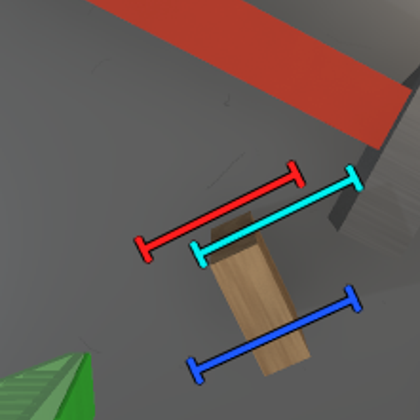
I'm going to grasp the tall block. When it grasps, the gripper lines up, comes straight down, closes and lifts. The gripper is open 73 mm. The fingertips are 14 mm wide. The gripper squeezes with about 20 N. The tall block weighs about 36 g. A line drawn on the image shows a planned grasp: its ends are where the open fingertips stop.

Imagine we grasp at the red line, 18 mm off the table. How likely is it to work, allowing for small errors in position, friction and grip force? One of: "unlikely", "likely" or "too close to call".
likely
